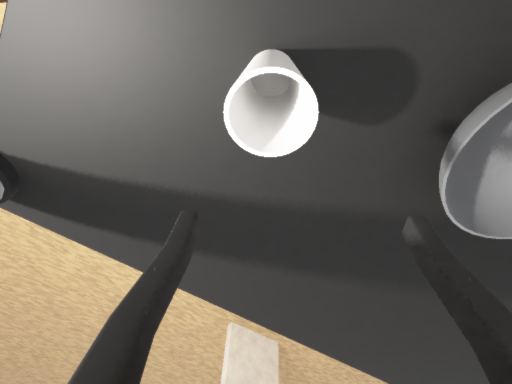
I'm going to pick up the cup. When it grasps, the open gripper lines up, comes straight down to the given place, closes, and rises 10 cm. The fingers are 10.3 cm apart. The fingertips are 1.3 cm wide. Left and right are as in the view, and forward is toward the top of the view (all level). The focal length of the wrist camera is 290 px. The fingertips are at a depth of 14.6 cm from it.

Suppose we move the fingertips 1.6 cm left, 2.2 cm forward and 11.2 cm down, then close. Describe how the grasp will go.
It's held firmly, and lifts cleanly.

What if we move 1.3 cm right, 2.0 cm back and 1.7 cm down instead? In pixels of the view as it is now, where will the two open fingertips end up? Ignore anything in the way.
(229, 225) and (404, 229)

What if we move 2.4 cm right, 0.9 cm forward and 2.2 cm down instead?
(248, 181) and (441, 185)

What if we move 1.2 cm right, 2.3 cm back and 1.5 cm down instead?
(227, 231) and (402, 235)

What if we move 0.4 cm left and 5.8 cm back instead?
(203, 286) and (367, 292)
